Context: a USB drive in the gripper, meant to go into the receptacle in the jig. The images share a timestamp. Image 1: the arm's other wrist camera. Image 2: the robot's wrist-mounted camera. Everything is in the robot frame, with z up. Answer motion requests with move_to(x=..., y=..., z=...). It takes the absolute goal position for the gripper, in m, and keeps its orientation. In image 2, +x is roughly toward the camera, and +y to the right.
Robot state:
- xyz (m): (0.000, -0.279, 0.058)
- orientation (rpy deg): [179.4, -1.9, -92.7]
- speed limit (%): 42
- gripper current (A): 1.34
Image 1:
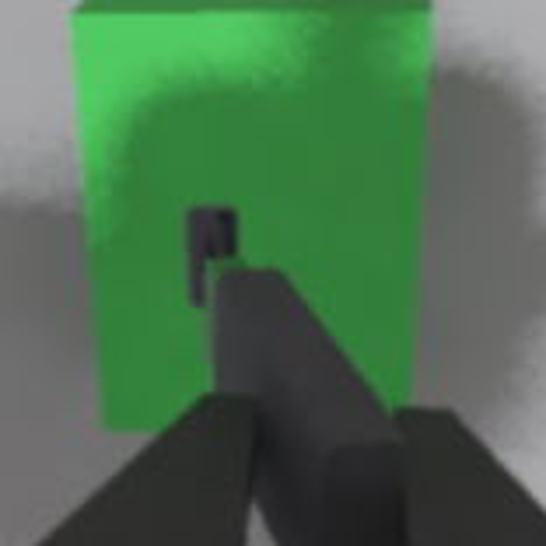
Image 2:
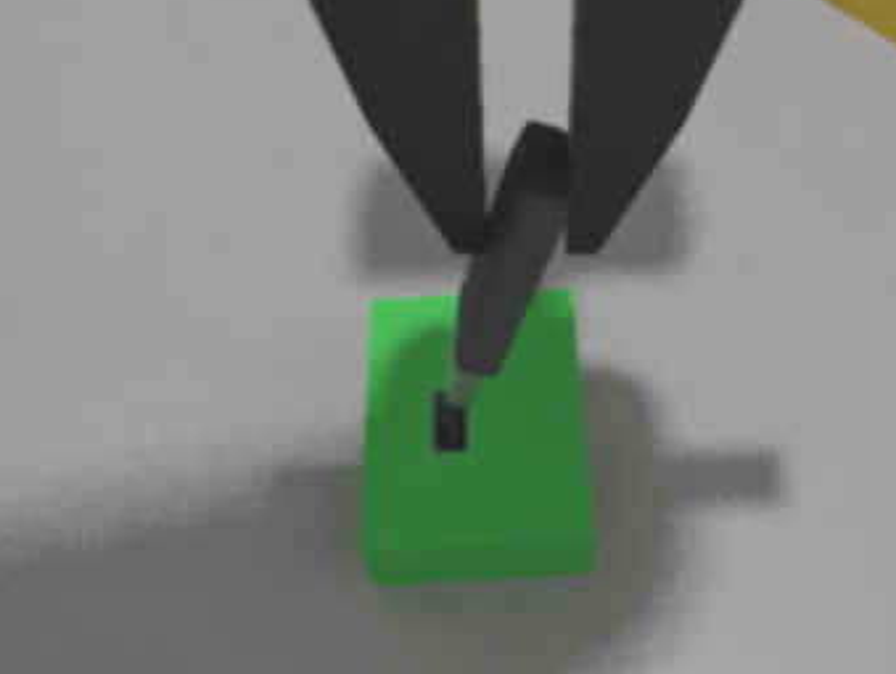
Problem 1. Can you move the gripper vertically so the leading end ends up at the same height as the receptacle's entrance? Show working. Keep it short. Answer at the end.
Now at (0.000, -0.279, 0.058)
Move by (0.000, 0.000, -0.013)
x: 0.000 + 0.000 = 0.000
y: -0.279 + 0.000 = -0.279
z: 0.058 - 0.013 = 0.045
=> move_to(x=0.000, y=-0.279, z=0.045)

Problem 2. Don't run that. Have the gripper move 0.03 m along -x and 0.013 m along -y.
move_to(x=-0.030, y=-0.292, z=0.058)
